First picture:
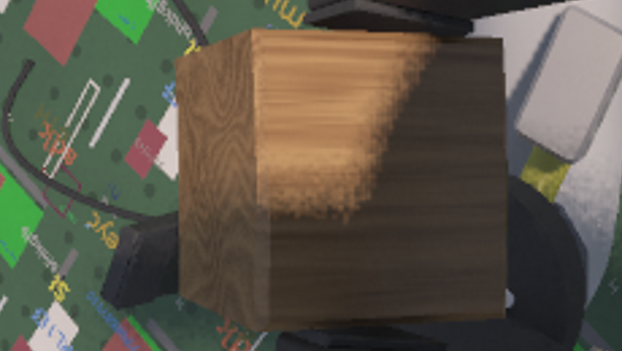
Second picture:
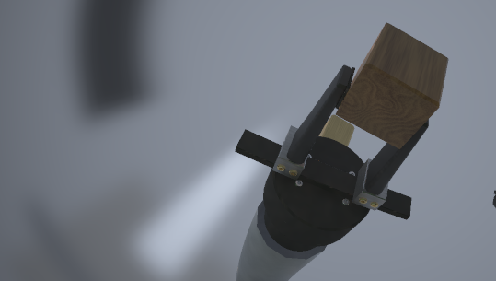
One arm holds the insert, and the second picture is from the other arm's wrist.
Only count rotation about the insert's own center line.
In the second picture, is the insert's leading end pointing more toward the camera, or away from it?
toward
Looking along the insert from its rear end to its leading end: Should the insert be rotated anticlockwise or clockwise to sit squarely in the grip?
clockwise
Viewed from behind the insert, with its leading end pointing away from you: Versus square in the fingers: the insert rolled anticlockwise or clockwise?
anticlockwise
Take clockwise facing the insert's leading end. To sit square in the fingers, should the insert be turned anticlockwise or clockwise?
anticlockwise
